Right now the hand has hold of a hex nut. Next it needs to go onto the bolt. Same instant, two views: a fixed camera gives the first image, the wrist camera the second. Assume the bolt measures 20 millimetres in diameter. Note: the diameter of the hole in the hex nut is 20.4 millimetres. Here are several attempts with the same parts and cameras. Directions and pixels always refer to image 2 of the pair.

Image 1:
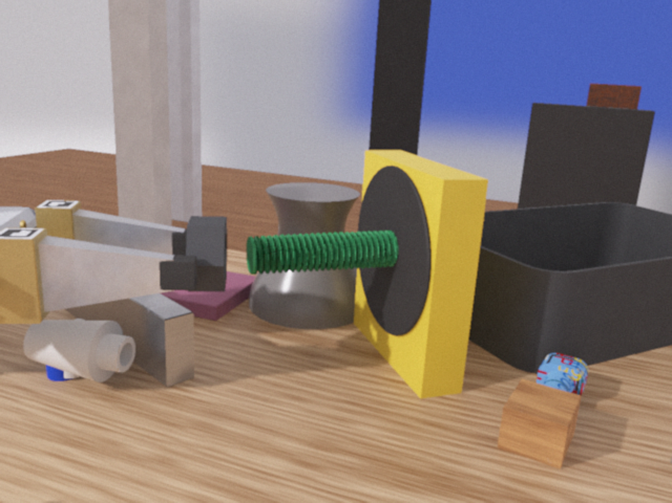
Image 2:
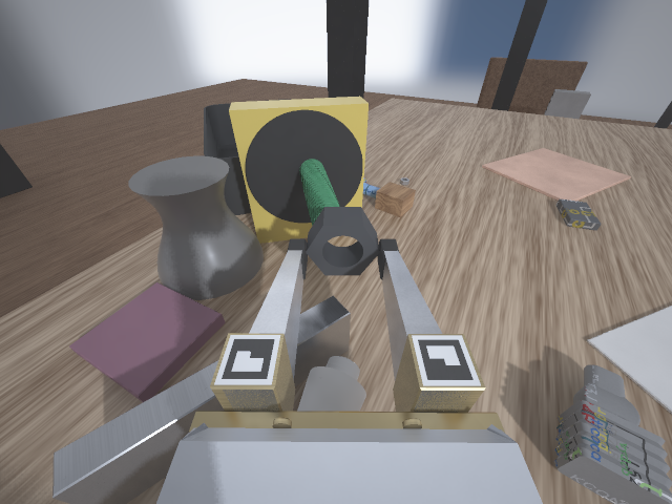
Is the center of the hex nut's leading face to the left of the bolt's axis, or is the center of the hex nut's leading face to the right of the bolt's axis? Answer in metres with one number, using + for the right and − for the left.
0.006

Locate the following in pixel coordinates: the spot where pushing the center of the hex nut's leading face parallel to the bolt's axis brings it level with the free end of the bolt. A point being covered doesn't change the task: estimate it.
(337, 219)

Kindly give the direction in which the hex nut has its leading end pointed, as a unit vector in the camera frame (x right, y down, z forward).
[0.01, -0.64, 0.77]

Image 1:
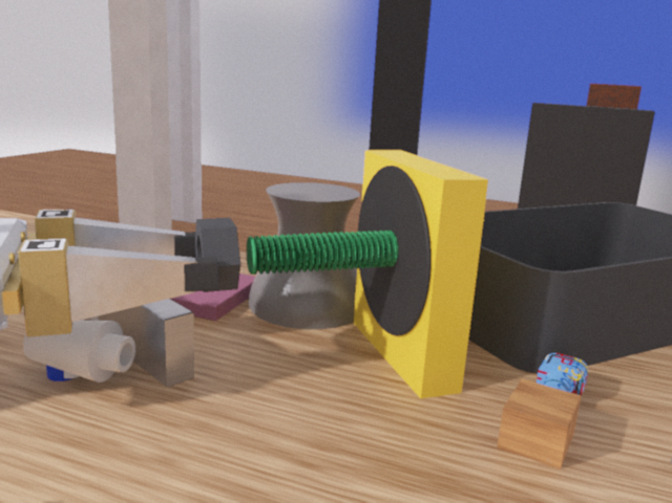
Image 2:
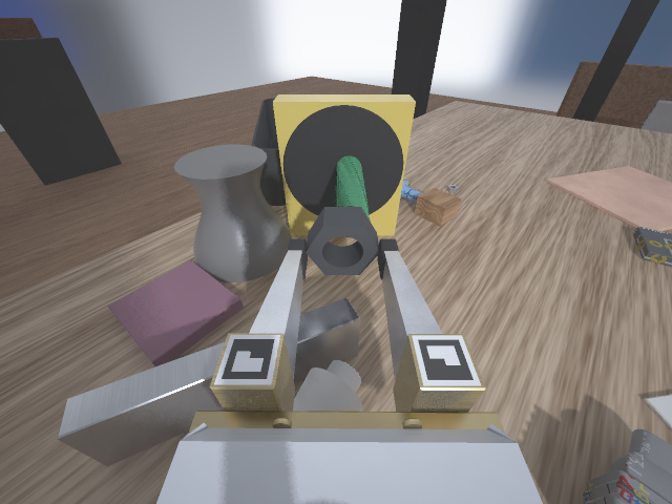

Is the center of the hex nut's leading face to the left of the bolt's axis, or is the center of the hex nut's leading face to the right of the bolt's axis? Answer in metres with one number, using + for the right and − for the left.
-0.006

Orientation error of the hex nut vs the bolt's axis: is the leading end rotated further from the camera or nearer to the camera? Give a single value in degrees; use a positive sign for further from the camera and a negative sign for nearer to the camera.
-1

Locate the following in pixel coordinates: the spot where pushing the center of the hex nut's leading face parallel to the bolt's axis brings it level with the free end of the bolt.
(342, 225)

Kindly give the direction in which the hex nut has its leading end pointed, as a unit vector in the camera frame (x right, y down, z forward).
[0.01, -0.66, 0.75]

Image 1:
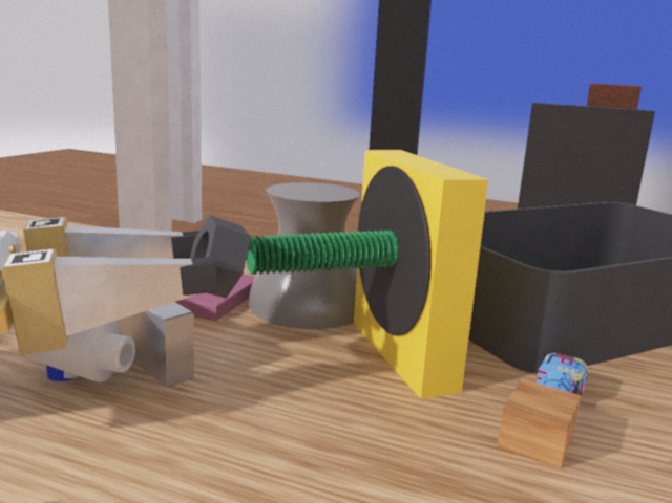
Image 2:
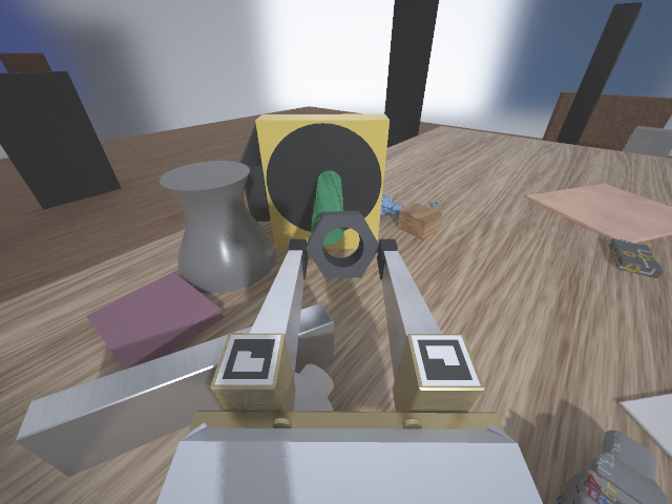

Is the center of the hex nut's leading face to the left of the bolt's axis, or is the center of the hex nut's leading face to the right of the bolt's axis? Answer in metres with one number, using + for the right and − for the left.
0.008

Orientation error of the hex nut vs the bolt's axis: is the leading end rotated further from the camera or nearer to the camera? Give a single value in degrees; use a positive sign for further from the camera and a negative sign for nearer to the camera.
21

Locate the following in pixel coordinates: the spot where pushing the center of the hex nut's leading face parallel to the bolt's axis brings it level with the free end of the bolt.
(340, 232)

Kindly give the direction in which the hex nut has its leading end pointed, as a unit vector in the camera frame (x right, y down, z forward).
[-0.05, -0.25, 0.97]

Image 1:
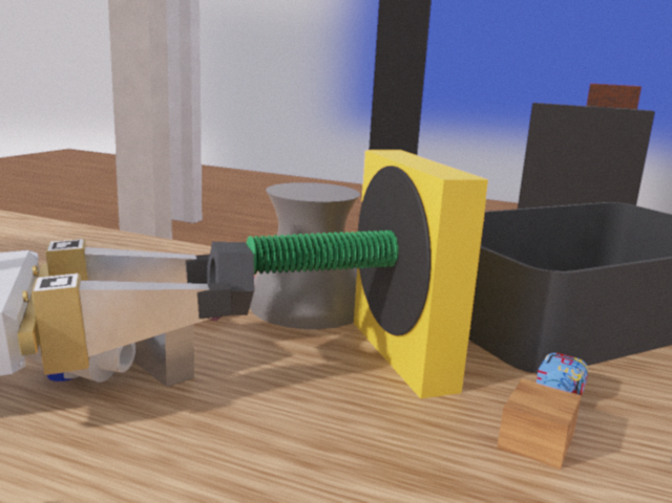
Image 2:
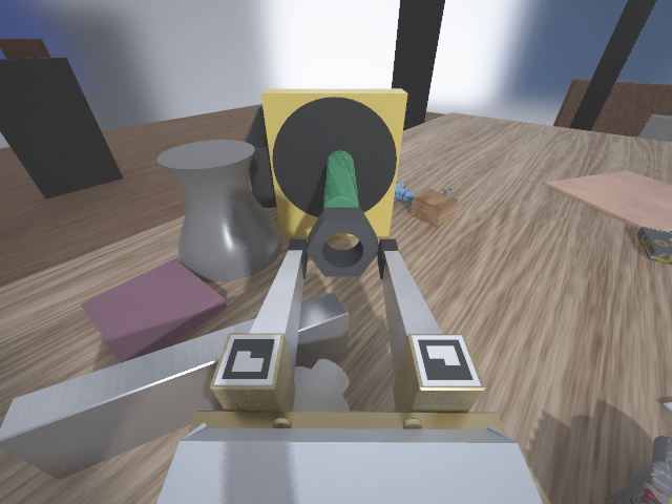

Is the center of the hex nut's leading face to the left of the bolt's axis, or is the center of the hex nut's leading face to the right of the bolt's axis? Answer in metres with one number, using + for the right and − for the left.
0.000

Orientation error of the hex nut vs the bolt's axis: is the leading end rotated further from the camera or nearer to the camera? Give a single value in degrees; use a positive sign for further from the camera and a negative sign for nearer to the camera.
4

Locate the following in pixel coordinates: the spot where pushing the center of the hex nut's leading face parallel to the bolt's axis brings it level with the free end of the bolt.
(342, 233)

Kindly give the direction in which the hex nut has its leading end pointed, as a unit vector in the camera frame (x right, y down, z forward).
[0.01, -0.54, 0.84]

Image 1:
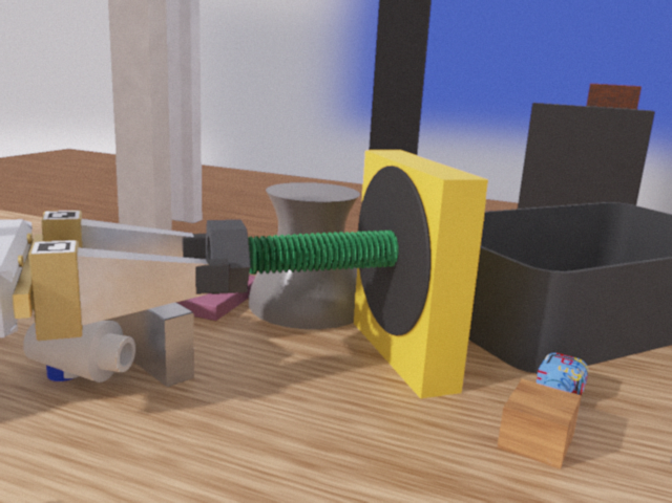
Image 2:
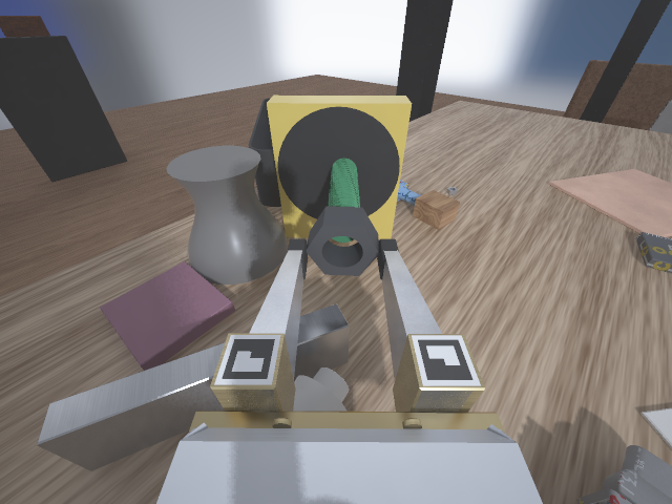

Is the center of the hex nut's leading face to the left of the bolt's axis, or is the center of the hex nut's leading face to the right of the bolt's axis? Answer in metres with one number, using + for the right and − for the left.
0.000

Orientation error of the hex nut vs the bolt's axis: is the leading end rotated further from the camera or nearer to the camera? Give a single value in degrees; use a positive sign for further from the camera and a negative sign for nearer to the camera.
0

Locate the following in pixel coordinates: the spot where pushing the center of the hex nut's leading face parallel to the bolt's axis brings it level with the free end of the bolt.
(343, 229)

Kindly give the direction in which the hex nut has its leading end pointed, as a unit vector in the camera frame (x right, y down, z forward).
[0.06, -0.65, 0.76]

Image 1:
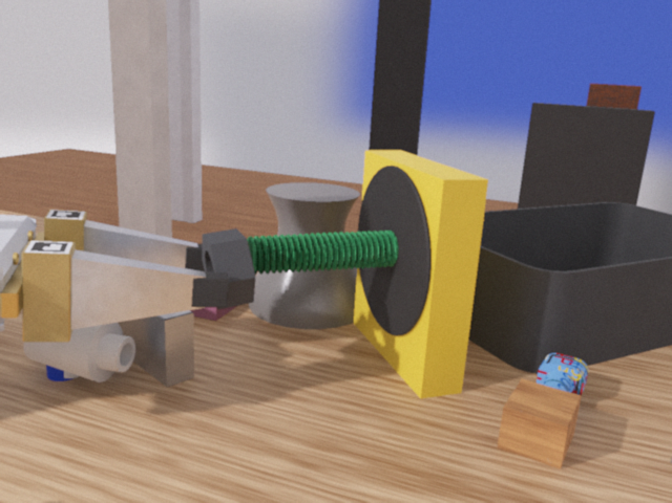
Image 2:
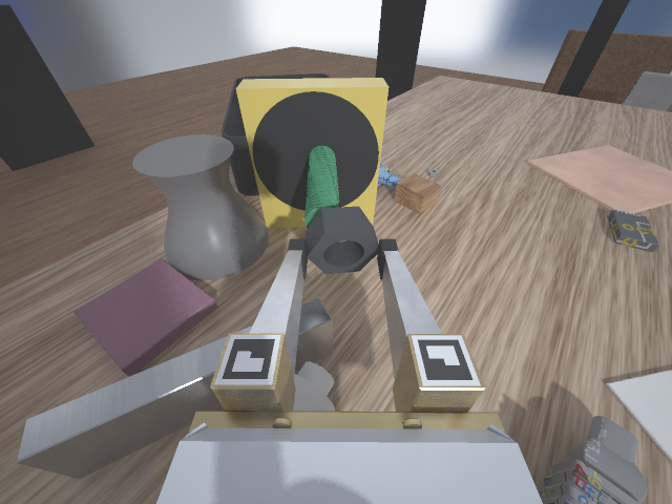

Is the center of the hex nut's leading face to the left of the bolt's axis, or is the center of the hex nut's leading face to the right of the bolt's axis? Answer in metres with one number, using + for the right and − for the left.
0.009

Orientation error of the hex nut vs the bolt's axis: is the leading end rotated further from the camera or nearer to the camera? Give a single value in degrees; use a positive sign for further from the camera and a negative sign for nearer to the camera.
-7

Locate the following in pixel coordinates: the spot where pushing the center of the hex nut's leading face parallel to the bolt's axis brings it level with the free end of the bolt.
(339, 225)

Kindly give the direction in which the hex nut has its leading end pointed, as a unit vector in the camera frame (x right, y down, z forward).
[-0.11, -0.77, 0.63]
